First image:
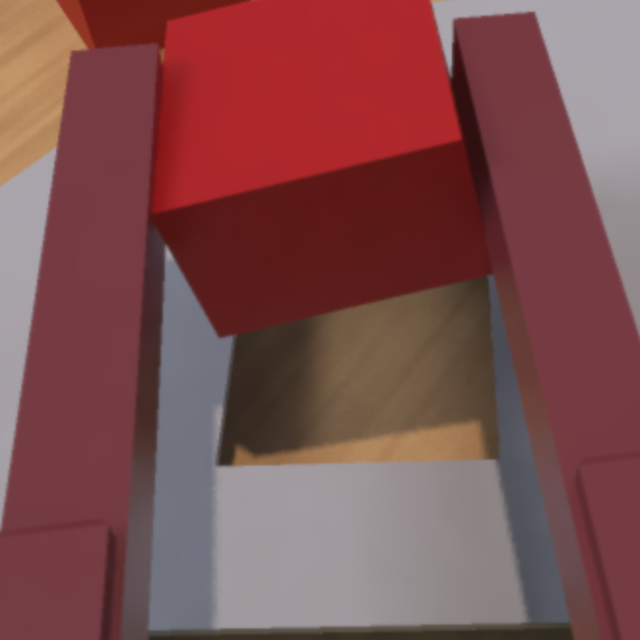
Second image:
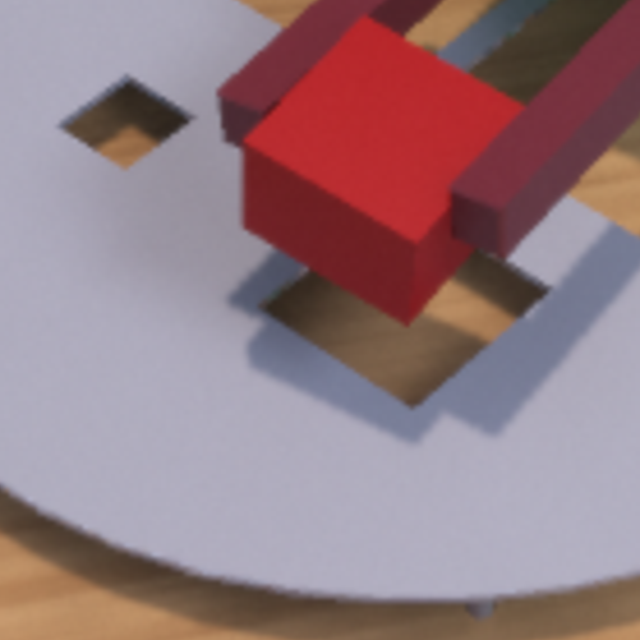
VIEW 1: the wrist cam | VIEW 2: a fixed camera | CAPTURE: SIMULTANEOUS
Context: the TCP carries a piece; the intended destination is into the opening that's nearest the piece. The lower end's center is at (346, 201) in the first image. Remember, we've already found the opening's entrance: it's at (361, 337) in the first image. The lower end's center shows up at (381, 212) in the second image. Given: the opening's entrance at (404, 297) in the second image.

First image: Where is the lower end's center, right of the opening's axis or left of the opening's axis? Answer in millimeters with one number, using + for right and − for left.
+0.9

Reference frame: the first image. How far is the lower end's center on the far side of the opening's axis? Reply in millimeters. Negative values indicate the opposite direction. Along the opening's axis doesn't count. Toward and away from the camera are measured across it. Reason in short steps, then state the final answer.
The first image: lower end at (346, 201), opening at (361, 337)
The second image: lower end at (381, 212), opening at (404, 297)
Let g be the gap along the axis, d the offset away from the first image's camera, and s the offset to the right in the first image
s ≈ 0.9 mm
In the first image it looks 19.4 mm out along the axis: 0.54 g + 0.84 d = 19.4
In the second image it looks 16.3 mm out along the axis: 0.69 g - 0.6 d + 0.4 s = 16.3
Solving: g = 27.7 mm, d = 5.3 mm
Answer: +5.3

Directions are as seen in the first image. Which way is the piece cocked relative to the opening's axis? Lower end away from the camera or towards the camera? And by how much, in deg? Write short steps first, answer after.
Lower end at (346, 201)
20 mm back along its center line: (309, 104)
If it were straight, that would be at (331, 106)
The difference has a component of 6.7 px away from the camera
At about 5.27 px/mm, that's 6.7 / 5.27 = 1.3 mm
Its back end leans asin(1.3 / 20) = 4° that way, so its lower end points towards the camera
Answer: 4° towards

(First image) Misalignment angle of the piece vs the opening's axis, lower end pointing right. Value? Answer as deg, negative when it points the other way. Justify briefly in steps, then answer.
Lower end at (346, 201)
20 mm back along its center line: (309, 104)
If it were straight, that would be at (331, 106)
The difference has a component of 21.7 px left
At about 7.49 px/mm, that's 21.7 / 7.49 = 2.9 mm
Its back end leans asin(2.9 / 20) = 8° that way, so its lower end points right
Answer: +8

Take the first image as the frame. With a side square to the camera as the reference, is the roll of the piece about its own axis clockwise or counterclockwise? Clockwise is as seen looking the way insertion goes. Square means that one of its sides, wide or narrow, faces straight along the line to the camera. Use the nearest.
Clockwise

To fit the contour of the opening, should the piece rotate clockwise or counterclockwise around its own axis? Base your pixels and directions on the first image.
Clockwise

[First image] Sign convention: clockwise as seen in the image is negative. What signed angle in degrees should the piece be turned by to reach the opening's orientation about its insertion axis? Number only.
-7

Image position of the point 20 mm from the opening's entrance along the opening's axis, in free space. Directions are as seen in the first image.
(349, 263)

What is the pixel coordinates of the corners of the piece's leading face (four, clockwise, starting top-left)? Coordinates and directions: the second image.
(357, 103), (520, 197), (407, 327), (241, 227)

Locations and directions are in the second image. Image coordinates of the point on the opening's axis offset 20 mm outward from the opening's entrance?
(401, 226)

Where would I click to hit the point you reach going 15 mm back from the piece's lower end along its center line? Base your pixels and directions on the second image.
(386, 162)

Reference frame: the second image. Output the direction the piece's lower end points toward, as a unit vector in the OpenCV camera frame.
[-0.08, 0.55, 0.83]

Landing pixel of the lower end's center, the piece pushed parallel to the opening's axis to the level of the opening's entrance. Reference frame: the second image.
(386, 312)

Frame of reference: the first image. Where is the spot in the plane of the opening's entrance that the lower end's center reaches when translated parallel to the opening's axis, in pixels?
(362, 309)

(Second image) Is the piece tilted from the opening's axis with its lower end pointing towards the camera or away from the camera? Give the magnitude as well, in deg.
8° away

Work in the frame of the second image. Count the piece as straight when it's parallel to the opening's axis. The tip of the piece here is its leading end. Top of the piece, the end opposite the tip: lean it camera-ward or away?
Away
